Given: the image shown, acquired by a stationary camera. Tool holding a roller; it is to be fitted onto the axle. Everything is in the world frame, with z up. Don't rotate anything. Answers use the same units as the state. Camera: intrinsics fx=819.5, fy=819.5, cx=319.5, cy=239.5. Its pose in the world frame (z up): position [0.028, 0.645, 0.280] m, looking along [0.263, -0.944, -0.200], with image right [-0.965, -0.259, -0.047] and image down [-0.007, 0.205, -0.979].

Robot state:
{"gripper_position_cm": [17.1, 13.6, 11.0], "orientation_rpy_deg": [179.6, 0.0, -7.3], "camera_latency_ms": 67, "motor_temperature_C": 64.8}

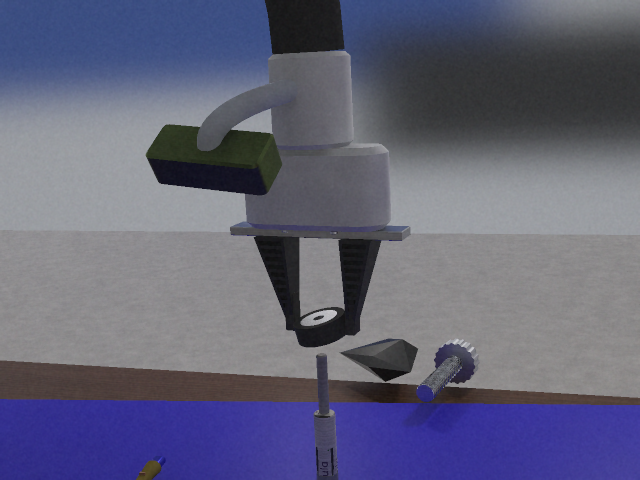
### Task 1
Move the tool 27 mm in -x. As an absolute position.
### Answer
[14.4, 13.6, 11.0]
